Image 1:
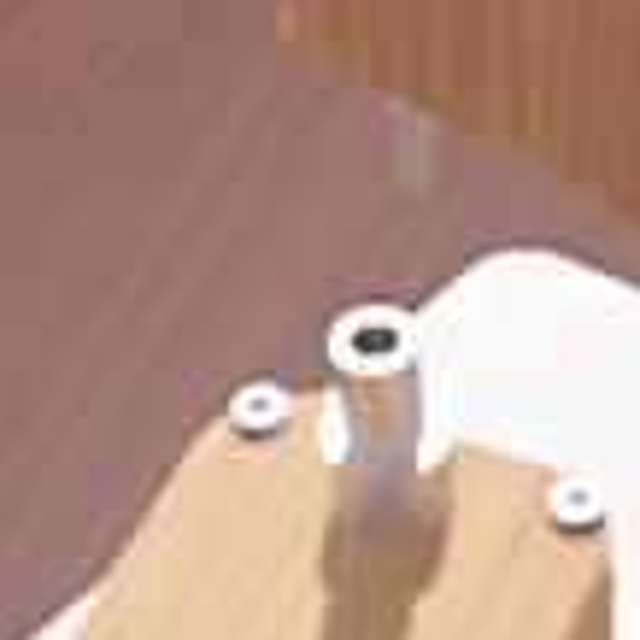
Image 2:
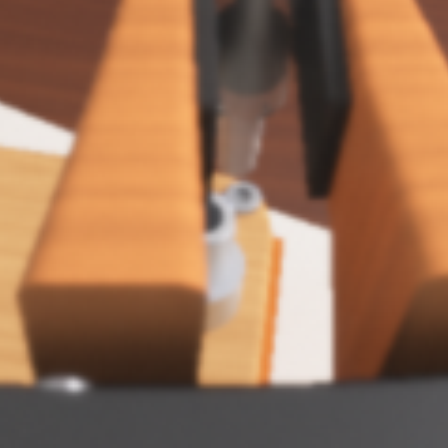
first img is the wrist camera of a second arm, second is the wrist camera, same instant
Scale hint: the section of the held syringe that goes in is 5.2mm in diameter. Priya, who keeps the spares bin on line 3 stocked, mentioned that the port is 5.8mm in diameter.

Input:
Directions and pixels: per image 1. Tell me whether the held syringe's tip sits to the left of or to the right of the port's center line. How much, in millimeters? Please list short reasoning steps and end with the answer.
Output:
Tip at (414, 174), port at (375, 340)
Gap along the axis ≈ 20.0 mm
Pushed straight in, it lands at (430, 324)
Its miss has a component of 56.5 px to the right
Scale that way ≈ 10.22 px/mm
Offset = 56.5 / 10.22 = 5.5 mm
Answer: Right, 5.5 mm
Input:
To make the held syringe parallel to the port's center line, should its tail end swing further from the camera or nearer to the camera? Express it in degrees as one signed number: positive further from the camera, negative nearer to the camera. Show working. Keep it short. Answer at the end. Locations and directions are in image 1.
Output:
Tip at (414, 174)
10 mm back along its center line: (406, 92)
If it were straight, that would be at (406, 92)
The difference has a component of 0.0 px nearer to the camera
At about 7.55 px/mm, that's 0.0 / 7.55 = 0.0 mm
Its tail end leans asin(0.0 / 10) = 0° that way
Answer: 0
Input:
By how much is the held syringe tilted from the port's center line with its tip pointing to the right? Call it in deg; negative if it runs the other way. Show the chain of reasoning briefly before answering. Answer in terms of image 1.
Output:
Tip at (414, 174)
10 mm back along its center line: (406, 92)
If it were straight, that would be at (406, 92)
The difference has a component of 0.0 px to the right
At about 11.16 px/mm, that's 0.0 / 11.16 = 0.0 mm
Its tail end leans asin(0.0 / 10) = 0° that way
Answer: 0
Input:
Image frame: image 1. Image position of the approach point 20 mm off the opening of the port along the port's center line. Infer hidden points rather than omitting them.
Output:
(356, 190)
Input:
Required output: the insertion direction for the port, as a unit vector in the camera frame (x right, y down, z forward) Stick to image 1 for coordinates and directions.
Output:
[0.05, 0.60, 0.80]
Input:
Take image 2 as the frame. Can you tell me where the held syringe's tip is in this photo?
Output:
(237, 163)
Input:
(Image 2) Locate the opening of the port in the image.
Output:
(203, 216)
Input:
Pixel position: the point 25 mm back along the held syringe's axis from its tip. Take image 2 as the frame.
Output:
(251, 30)
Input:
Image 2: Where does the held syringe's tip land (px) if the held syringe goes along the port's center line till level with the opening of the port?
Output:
(228, 245)
